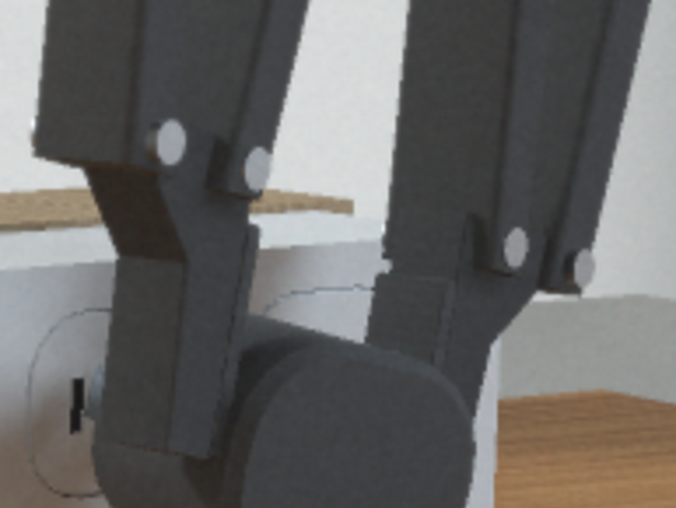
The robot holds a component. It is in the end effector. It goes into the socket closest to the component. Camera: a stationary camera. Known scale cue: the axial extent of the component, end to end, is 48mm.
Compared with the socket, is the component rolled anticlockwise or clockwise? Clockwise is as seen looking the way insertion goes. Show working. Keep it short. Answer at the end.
Across its tip, its midline runs from (132, 427) to (145, 376)
Matched to the socket, that would run from (137, 427) to (139, 375)
So it's rolled about 14° clockwise
=> Clockwise

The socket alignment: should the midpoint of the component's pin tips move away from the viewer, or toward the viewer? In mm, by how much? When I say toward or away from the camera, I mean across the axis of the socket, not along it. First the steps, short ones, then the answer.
Tip at (138, 401), socket at (117, 401)
Gap along the axis ≈ 4.5 mm
Pushed straight in, it lands at (113, 396)
Its miss has a component of 4.7 px toward the viewer
Scale that way ≈ 6.23 px/mm
Offset = 4.7 / 6.23 = 0.8 mm
=> 0.8 mm away

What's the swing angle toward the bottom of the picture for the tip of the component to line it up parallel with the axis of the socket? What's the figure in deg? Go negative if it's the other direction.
+4

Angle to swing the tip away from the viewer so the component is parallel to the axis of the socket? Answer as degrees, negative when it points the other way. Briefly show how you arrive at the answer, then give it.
If it were straight, the component would be seen about 42° from end-on
It's seen about 30° from end-on
Its back end leans 42 - 30 = 12° toward the viewer, so its tip points away from the viewer
=> -12

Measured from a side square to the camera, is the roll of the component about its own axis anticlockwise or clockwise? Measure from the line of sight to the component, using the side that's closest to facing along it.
Anticlockwise

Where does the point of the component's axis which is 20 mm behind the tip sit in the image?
(223, 430)

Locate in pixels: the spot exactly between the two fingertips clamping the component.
(282, 475)

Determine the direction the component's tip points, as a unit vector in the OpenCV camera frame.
[-0.35, -0.14, 0.93]

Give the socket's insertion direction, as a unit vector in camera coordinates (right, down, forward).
[-0.54, -0.12, 0.83]

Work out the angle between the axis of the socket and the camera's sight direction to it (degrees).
42
